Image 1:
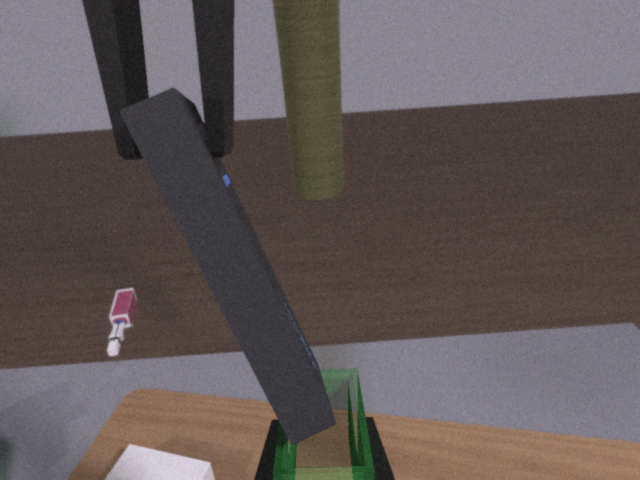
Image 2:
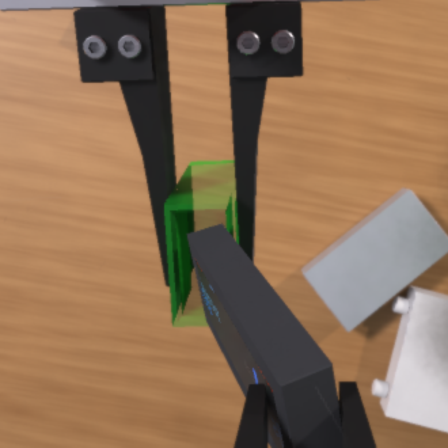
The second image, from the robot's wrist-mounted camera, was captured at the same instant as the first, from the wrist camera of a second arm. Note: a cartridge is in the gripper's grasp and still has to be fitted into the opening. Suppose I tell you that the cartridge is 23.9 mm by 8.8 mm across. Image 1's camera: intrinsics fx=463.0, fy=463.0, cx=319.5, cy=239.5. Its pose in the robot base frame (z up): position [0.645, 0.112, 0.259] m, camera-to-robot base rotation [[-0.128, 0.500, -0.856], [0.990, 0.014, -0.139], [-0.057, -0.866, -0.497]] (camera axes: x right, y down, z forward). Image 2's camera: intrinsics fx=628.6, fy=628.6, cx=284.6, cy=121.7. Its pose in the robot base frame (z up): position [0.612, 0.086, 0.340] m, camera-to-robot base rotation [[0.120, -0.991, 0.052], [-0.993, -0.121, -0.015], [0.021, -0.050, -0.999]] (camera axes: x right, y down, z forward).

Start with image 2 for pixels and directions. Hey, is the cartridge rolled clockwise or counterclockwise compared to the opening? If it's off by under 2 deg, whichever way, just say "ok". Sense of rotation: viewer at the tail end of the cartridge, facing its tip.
counterclockwise
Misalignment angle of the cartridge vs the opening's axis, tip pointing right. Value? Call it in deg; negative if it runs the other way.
-21
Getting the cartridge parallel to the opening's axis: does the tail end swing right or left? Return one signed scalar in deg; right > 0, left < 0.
-21
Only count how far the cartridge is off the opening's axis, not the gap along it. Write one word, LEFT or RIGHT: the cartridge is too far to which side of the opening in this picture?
RIGHT
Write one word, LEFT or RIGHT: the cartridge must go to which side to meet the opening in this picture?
LEFT
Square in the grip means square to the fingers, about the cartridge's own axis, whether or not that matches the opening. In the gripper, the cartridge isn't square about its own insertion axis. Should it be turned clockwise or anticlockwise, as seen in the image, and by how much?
clockwise, 8°
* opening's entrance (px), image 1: (322, 412)
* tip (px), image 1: (306, 400)
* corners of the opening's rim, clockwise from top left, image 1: (294, 375), (347, 374), (358, 461), (287, 463)
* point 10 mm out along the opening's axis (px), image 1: (320, 369)
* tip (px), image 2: (213, 272)
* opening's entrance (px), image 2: (202, 266)
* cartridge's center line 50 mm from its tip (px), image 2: (288, 392)
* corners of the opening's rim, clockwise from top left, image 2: (174, 214), (225, 212), (230, 316), (181, 318)
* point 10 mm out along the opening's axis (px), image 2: (196, 284)
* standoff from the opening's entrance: 2.6 mm
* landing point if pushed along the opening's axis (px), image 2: (215, 268)
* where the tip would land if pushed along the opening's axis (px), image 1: (307, 411)
